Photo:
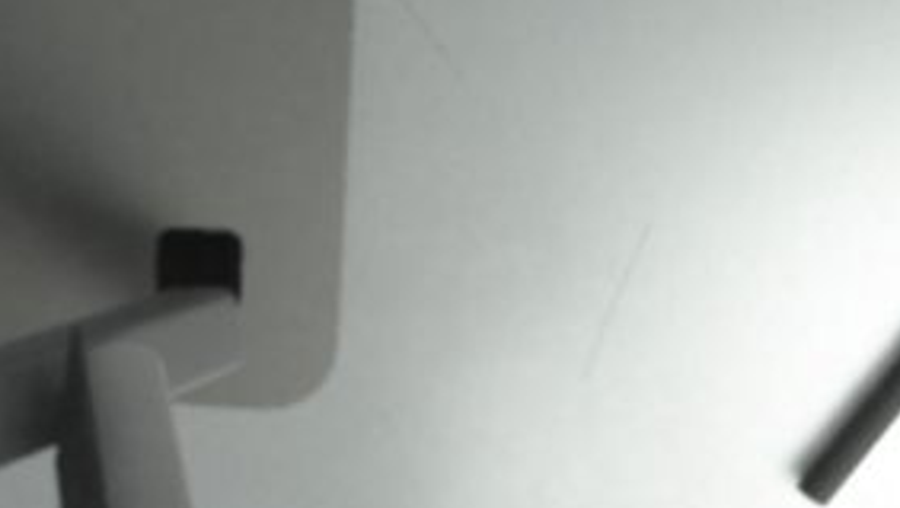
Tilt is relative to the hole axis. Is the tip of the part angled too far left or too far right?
Too far right
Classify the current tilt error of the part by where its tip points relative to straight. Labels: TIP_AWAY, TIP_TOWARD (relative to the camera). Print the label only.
TIP_AWAY
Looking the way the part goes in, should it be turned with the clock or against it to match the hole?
With it
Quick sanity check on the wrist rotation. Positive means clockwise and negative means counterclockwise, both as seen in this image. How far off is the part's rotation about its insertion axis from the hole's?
-13°
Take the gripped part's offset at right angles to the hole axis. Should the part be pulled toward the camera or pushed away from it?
pulled
